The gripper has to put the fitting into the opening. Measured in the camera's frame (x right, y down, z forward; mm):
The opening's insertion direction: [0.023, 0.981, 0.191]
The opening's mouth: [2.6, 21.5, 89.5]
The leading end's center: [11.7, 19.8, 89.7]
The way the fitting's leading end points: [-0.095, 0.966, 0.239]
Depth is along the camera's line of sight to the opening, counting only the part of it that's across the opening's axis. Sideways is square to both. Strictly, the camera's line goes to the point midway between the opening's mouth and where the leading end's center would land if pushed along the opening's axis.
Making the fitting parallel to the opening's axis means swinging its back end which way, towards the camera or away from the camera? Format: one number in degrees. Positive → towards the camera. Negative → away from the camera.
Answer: -2
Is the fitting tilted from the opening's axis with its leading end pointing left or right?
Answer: Left
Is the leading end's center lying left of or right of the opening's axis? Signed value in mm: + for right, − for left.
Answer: 9
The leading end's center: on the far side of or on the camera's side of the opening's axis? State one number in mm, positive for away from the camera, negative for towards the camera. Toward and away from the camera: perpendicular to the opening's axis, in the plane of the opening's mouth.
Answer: 1
